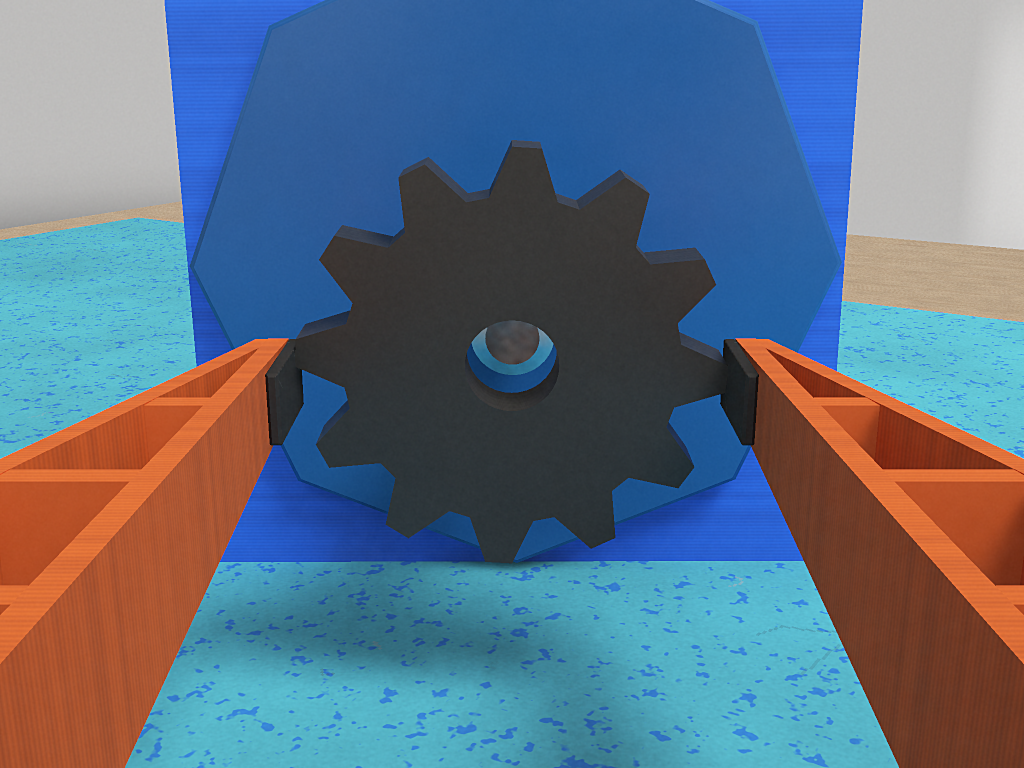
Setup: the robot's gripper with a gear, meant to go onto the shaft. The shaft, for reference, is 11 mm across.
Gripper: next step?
It's lined up and straight, so guide it straight on.
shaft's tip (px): (512, 338)
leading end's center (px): (511, 349)
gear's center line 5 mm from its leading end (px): (511, 361)
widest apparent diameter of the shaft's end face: 54 px
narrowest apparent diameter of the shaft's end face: 52 px
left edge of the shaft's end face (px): (485, 338)
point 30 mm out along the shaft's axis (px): (508, 409)
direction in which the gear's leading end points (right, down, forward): [-0.01, -0.30, 0.95]

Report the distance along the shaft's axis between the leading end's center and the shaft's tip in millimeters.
Hard to tell from nearly end-on: roughly 0 to 13 mm. A side view would settle it.
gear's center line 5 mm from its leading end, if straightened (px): (511, 360)
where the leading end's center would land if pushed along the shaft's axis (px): (512, 338)
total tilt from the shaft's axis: 1 deg
